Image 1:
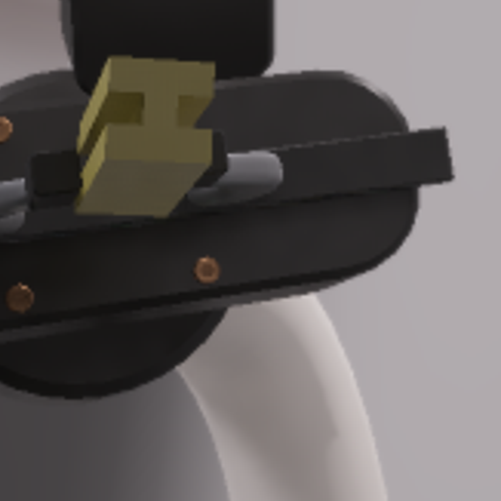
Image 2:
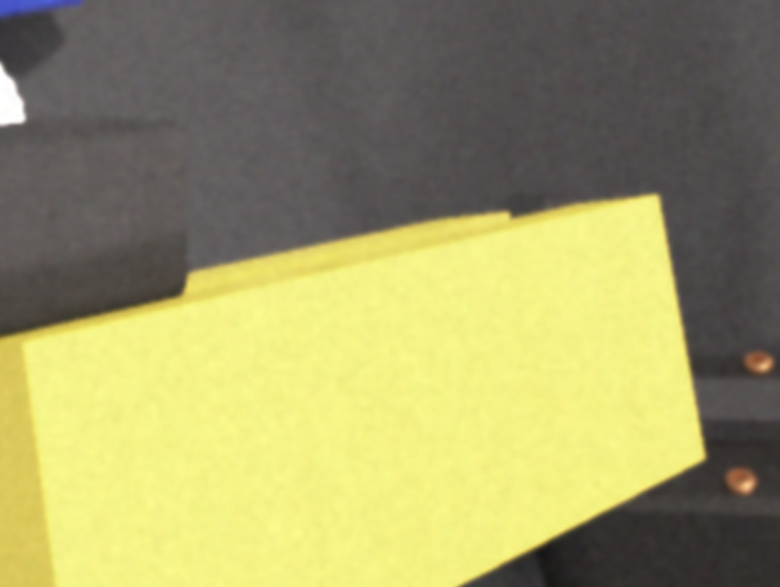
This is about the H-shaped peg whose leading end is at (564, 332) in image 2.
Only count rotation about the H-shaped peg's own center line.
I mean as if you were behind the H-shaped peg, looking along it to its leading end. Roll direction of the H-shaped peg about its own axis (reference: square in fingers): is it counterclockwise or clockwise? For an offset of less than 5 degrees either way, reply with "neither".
Counterclockwise

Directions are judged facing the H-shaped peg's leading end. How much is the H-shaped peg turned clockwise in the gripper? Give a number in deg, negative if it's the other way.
10

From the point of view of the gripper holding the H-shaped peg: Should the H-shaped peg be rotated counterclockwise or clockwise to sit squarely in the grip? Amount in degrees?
Clockwise, 10 degrees

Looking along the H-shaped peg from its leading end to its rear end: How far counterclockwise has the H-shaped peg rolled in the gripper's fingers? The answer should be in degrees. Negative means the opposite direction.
-10
